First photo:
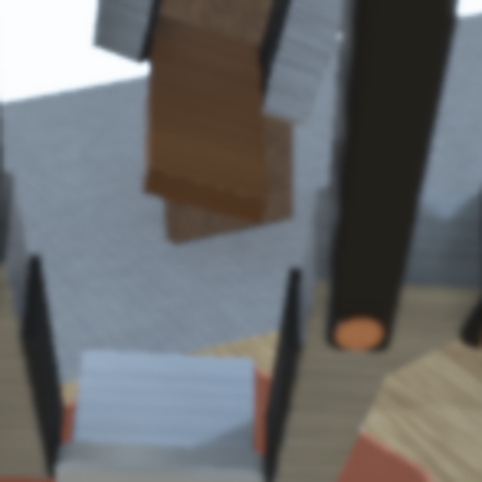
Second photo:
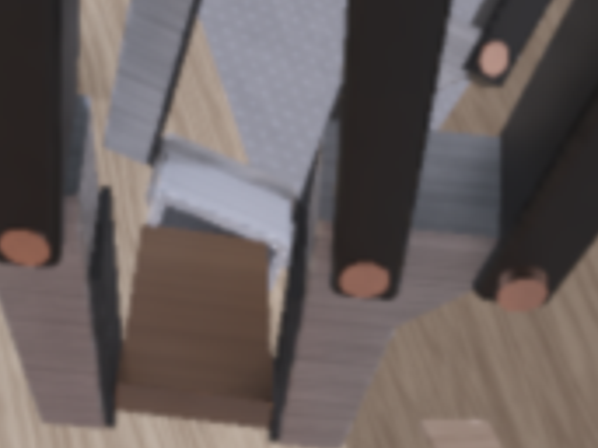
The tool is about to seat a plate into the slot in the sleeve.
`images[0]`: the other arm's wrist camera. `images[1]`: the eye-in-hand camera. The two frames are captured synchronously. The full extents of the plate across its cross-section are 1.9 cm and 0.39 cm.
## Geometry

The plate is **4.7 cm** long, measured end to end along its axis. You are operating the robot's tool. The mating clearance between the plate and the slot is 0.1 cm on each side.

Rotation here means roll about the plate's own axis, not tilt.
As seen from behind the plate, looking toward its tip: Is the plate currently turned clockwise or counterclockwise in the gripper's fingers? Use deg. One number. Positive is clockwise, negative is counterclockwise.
3
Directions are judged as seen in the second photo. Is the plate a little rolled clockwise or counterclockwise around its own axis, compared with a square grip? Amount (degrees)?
3° clockwise
